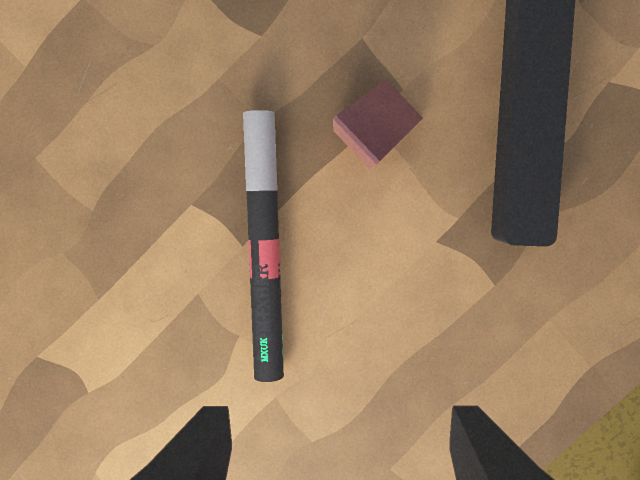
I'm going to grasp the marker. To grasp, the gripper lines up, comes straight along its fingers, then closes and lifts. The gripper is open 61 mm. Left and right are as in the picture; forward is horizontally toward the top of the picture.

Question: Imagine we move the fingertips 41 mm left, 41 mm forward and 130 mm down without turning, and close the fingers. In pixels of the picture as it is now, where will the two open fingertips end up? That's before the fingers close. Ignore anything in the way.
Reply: (202, 238) and (318, 237)

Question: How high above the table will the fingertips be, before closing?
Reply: 10 mm

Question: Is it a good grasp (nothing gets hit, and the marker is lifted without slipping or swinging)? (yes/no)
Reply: yes
